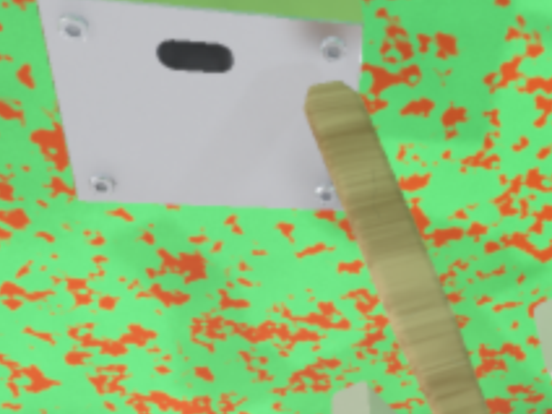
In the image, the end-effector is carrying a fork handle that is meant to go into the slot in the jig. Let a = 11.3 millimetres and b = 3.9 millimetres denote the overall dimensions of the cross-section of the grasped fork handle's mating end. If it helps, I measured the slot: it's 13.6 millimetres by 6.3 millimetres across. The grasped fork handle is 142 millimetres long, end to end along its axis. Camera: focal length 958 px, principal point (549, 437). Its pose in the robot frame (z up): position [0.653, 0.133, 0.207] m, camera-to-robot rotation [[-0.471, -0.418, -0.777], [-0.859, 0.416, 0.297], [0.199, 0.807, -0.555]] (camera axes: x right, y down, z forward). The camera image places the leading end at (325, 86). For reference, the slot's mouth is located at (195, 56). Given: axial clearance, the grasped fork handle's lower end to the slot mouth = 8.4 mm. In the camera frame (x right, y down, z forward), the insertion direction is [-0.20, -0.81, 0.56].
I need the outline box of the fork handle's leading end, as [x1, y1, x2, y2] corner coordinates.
[308, 80, 342, 93]
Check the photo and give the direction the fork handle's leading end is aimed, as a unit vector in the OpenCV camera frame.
[-0.39, -0.88, 0.26]
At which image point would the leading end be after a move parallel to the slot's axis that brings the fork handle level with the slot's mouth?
(322, 60)
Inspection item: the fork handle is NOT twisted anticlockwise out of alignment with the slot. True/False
False
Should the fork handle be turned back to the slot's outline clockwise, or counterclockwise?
clockwise
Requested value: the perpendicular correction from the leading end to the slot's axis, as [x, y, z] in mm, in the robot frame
[14.3, 18.1, 0.0]
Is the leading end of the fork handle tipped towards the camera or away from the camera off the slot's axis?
Towards
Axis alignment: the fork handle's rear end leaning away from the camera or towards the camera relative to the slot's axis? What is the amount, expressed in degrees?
Away, 14 degrees
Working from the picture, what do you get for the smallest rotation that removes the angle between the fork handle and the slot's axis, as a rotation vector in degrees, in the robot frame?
[-3, 21, 0]
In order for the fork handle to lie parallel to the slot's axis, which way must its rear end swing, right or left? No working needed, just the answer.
Left
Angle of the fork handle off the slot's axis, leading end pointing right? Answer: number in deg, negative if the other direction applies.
-15
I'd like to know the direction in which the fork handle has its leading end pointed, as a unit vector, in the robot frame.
[0.35, 0.04, -0.94]
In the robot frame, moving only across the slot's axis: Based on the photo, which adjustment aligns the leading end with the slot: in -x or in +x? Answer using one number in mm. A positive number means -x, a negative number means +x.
-14.3
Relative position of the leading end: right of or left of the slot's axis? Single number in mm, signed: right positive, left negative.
23.1
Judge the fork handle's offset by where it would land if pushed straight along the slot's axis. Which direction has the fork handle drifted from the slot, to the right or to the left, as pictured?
It has drifted to the right.
